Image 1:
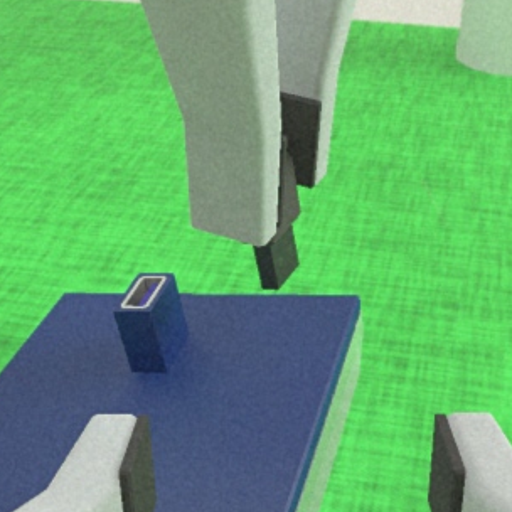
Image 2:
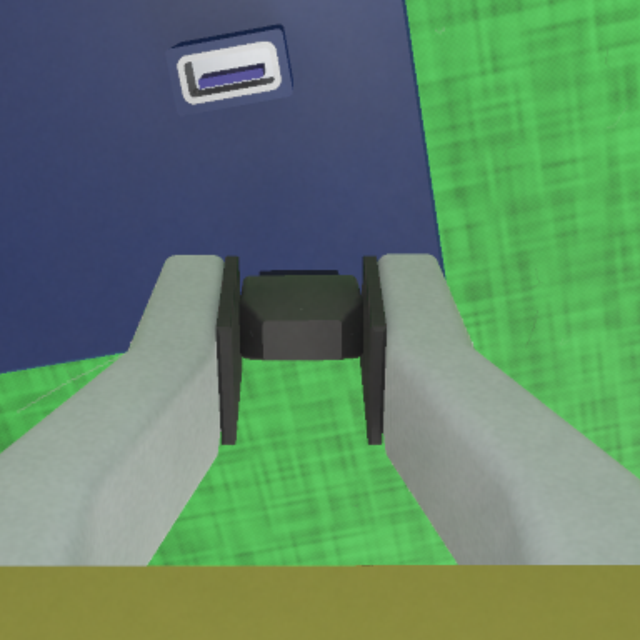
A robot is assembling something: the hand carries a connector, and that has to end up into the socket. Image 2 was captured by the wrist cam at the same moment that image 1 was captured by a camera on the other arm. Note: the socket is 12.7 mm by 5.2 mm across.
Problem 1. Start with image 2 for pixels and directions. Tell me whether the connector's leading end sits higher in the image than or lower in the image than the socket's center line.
lower
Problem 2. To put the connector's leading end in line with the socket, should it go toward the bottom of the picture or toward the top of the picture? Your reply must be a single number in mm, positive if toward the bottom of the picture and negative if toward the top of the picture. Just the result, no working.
-31.5
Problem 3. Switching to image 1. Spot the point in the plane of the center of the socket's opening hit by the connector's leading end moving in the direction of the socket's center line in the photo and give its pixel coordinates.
[281, 282]
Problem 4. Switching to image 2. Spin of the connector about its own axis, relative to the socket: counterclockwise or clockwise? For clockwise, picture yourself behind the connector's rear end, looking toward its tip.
clockwise
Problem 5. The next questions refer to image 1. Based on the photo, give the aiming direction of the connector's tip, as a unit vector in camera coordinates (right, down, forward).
[0.17, 0.77, 0.61]
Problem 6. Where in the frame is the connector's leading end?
[281, 277]
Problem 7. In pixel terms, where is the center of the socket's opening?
[144, 291]
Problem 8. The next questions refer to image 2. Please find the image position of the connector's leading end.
[298, 284]
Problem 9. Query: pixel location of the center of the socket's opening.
[229, 72]
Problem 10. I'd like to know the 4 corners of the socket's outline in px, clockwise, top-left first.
[182, 62], [268, 47], [275, 82], [190, 98]
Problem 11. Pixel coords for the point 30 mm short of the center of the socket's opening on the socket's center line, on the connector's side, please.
[213, 94]
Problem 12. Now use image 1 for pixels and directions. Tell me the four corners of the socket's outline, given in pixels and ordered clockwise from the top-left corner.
[143, 277], [163, 277], [144, 306], [124, 306]
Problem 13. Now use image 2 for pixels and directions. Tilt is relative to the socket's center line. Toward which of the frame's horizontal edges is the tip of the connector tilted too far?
Toward the bottom edge
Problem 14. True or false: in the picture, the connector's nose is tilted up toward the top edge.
False
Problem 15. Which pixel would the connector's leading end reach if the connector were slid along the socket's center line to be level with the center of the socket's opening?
[298, 281]
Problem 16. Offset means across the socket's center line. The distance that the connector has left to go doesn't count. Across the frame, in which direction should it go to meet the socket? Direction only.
left
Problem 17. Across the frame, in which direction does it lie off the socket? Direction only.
right
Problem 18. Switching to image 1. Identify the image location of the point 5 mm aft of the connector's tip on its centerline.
[277, 257]
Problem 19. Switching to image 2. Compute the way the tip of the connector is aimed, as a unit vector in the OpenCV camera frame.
[-0.01, -0.23, 0.97]
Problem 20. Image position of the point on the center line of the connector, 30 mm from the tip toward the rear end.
[302, 338]
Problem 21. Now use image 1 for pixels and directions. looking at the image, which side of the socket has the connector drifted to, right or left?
right
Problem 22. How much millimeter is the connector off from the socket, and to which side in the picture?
31.8 mm to the right
